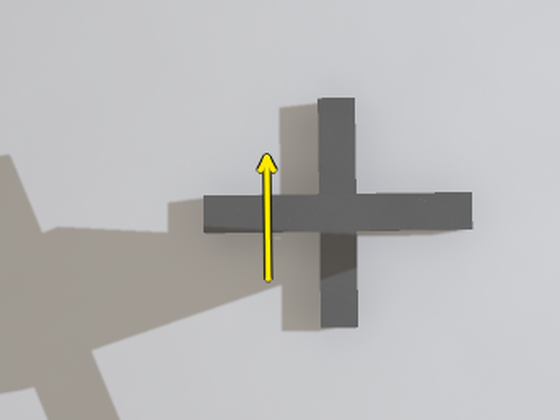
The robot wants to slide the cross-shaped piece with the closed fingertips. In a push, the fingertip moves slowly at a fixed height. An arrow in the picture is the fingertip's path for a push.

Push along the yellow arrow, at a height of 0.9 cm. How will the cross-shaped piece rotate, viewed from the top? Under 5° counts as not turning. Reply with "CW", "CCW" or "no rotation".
CW

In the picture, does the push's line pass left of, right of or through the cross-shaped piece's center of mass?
Left of it

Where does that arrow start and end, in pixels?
From (268, 278) to (266, 157)
